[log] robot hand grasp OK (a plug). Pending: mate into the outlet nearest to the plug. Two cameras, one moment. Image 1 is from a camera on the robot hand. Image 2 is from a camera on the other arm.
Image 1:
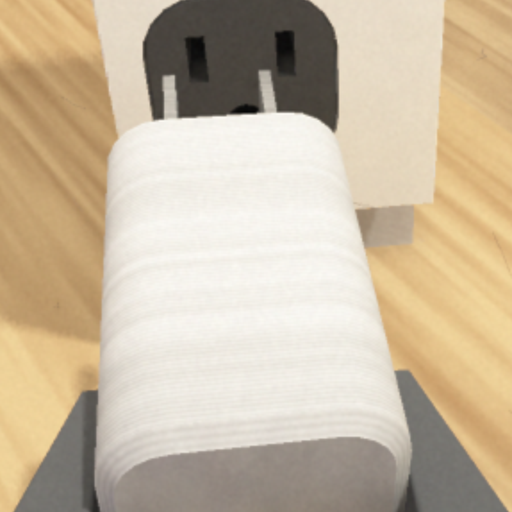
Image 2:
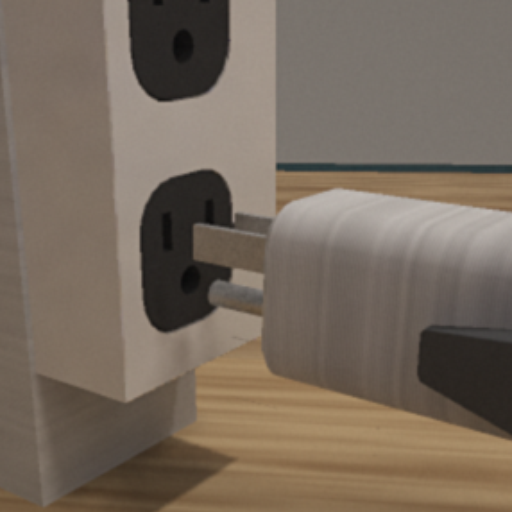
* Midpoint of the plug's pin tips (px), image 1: [219, 122]
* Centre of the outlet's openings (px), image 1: [244, 87]
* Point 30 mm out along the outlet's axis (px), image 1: [252, 216]
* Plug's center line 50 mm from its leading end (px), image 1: [247, 401]
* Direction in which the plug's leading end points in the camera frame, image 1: [-0.15, -0.65, 0.74]
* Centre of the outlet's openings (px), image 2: [189, 251]
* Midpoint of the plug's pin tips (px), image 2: [214, 261]
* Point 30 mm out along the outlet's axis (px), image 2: [323, 277]
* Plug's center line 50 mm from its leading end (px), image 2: [478, 315]
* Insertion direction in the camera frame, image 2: [-0.77, -0.20, 0.61]
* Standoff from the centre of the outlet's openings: 9.0 mm
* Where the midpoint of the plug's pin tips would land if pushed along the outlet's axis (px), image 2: [177, 254]
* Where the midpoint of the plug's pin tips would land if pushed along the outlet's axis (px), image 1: [218, 87]
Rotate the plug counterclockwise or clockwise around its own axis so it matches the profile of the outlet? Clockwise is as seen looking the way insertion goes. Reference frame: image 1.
Counterclockwise
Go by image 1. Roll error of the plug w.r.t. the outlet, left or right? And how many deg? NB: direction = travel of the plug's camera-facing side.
Right, 2°
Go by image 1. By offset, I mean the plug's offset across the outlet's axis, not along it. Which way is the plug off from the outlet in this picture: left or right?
left
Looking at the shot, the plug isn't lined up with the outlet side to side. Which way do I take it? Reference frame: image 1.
Right
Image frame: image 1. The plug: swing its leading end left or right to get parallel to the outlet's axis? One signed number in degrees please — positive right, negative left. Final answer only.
2
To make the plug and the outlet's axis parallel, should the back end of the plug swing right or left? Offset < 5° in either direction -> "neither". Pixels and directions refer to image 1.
neither
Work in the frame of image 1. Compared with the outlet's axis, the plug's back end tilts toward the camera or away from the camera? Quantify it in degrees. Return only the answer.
Away, 1°
